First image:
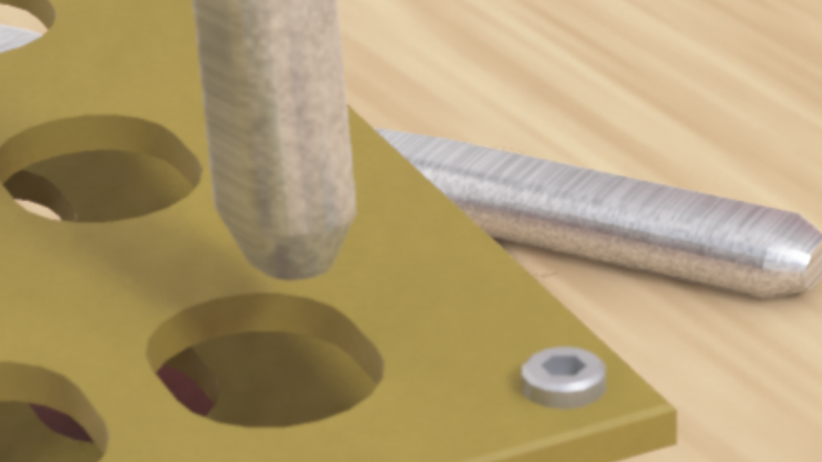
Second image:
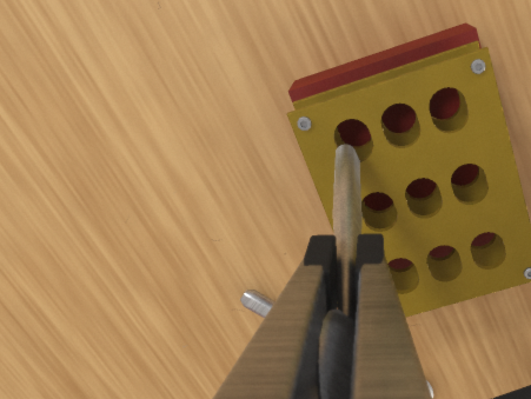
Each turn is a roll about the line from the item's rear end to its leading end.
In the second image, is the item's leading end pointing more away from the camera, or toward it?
away
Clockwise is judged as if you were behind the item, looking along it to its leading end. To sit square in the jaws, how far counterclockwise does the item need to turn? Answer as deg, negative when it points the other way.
-21
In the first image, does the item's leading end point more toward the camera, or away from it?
away
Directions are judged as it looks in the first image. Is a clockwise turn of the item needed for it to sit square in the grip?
yes
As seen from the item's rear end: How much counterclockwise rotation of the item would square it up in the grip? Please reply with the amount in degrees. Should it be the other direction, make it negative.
-21
